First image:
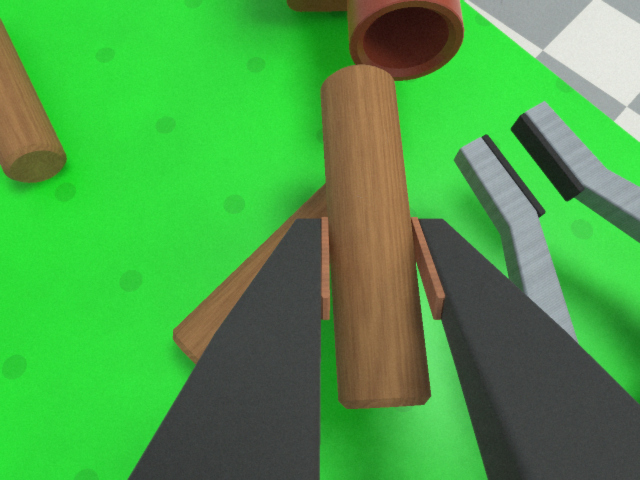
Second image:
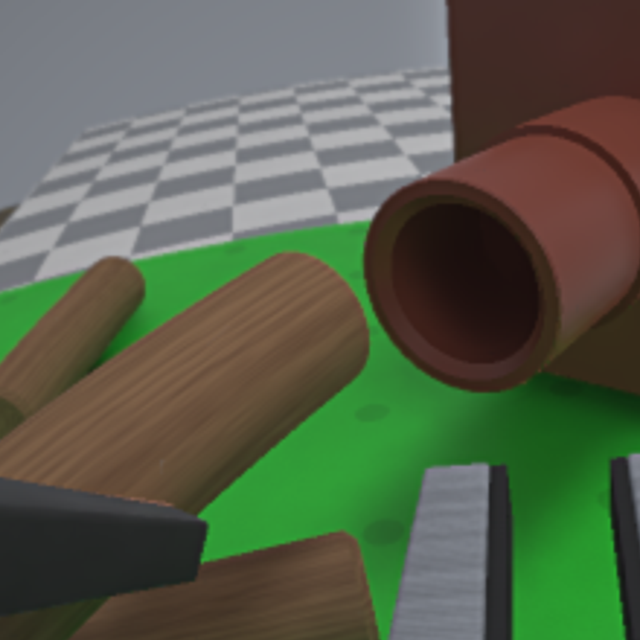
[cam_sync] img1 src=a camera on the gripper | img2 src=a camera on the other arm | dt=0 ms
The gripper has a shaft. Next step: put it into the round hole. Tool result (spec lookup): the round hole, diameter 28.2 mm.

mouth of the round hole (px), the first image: (405, 45)
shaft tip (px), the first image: (357, 84)
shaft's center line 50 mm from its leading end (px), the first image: (369, 231)
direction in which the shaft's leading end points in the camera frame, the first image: [-0.05, -0.94, 0.32]
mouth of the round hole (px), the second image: (455, 290)
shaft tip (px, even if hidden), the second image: (315, 315)
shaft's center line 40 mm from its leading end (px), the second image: (133, 452)
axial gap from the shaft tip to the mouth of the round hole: 14.8 mm
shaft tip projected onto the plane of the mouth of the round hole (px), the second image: (371, 281)
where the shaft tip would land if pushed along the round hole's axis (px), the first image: (355, 47)
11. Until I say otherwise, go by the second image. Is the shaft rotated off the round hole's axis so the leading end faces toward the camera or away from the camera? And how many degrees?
0°
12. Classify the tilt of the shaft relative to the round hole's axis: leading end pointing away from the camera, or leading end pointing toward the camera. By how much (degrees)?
0°
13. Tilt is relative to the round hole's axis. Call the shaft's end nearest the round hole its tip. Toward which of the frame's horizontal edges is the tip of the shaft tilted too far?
Toward the top edge
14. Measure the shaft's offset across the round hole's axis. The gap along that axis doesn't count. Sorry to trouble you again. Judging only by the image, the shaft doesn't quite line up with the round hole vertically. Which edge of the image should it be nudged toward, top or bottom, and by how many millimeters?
Bottom, 8.5 mm
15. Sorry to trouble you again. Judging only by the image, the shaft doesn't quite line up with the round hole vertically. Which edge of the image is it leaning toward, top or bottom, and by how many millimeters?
Top, 8.5 mm
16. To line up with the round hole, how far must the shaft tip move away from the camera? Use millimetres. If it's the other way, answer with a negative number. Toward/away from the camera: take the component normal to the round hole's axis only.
-14.4
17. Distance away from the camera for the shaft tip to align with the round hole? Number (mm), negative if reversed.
-14.4
